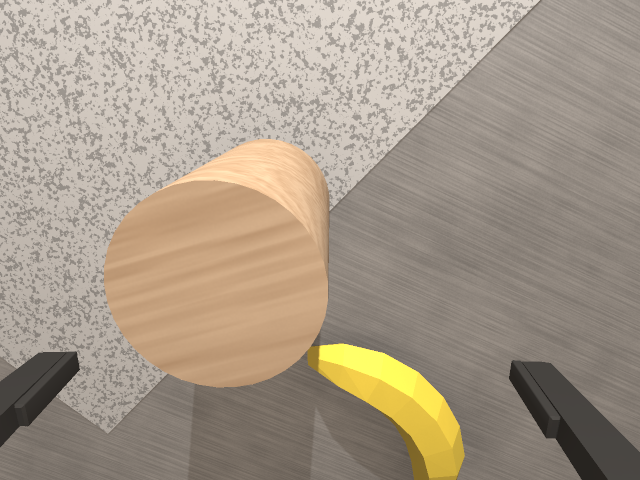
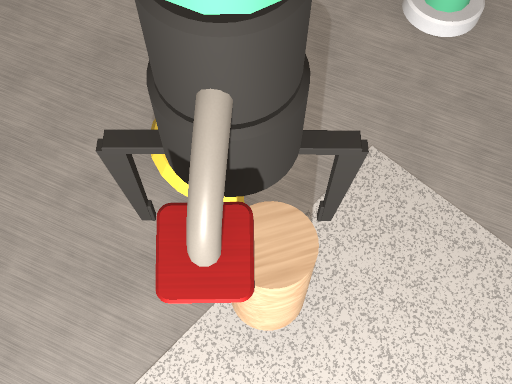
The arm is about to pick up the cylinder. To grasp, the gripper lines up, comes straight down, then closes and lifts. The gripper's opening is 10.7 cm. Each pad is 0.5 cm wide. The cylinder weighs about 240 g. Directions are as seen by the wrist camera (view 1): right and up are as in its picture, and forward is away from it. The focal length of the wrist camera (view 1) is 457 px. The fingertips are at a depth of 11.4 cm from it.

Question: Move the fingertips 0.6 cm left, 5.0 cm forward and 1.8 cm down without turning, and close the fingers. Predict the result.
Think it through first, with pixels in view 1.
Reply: Open fingertips: (136, 375) and (435, 381)
Their height above the table: 9.8 cm
Way in: clear.
Between the pads: nothing. They close 0.6 cm to the side of it.
Answer: The fingers miss it, and close on air.

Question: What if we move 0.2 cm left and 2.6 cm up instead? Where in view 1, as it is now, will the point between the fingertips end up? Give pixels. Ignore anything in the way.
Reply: (283, 257)

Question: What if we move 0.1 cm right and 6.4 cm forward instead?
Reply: (304, 319)

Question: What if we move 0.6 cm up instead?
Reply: (292, 341)

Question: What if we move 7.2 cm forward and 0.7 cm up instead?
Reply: (303, 297)
